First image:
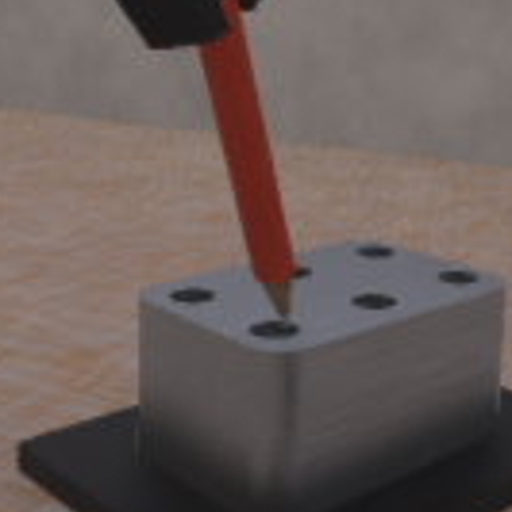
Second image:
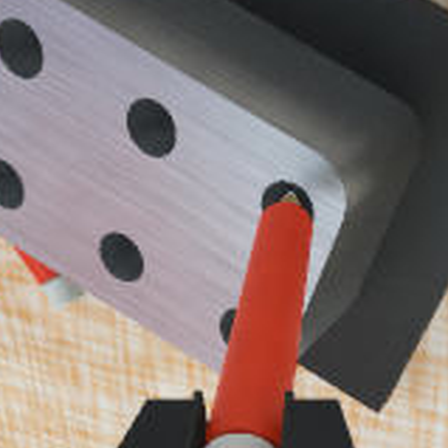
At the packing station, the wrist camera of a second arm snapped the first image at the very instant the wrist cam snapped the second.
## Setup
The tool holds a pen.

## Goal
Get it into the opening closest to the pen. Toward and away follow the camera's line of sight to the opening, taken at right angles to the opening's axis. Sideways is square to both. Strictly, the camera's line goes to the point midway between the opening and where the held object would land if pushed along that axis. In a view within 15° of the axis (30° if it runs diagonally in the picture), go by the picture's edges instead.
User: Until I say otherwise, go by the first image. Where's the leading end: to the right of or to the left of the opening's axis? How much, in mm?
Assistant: 3.3 mm right
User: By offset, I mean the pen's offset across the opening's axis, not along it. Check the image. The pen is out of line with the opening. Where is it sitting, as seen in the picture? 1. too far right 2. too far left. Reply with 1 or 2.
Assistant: 1
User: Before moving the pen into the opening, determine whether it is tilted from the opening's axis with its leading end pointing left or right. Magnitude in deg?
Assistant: 11° right
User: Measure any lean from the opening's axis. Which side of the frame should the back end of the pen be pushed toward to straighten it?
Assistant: Right
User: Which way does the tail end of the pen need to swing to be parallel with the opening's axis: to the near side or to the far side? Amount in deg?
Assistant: 21° to the far side
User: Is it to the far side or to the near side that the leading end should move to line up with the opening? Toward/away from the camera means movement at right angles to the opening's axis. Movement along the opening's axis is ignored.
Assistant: Far side
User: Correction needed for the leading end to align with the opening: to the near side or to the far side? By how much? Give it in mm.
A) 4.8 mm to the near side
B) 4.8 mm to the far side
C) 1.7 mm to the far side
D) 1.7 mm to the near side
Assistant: B
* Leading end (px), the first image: [287, 325]
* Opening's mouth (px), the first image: [274, 329]
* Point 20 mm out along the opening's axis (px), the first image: [276, 257]
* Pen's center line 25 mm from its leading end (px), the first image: [269, 249]
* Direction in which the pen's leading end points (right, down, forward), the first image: [0.12, 0.87, 0.48]
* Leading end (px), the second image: [291, 193]
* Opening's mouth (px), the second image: [287, 210]
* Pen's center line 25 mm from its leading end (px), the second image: [283, 240]
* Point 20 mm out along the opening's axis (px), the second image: [242, 242]
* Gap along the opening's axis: 2.8 mm
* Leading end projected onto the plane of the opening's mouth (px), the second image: [297, 189]
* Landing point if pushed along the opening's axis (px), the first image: [287, 336]
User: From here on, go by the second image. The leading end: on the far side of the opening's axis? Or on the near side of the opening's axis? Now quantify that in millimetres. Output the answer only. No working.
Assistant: 5.3 mm to the near side
